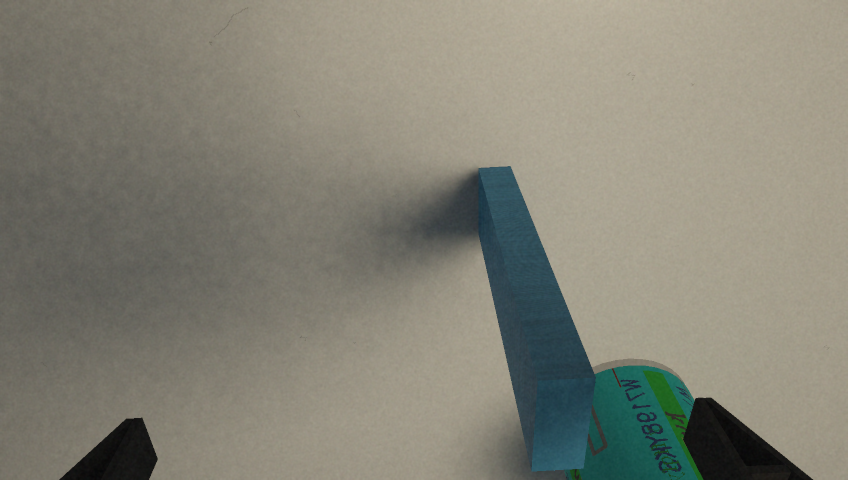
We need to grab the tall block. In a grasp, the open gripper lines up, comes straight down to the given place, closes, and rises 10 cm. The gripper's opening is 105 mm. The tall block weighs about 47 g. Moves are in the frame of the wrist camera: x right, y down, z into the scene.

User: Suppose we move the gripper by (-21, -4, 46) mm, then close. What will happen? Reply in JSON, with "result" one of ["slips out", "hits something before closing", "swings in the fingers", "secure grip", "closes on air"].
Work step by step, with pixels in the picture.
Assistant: Open fingertips: (155, 367) and (537, 354)
Their height above the table: 99 mm
Way in: a finger hits the tall block at (554, 437).
Answer: {"result": "hits something before closing"}

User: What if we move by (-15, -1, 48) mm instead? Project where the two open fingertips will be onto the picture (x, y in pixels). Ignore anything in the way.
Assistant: (178, 376) and (556, 363)

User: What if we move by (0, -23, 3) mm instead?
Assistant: (158, 320) and (684, 303)

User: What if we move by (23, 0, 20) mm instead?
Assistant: (291, 408) and (746, 391)

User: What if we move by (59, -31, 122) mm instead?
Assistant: (439, 257) and (697, 249)
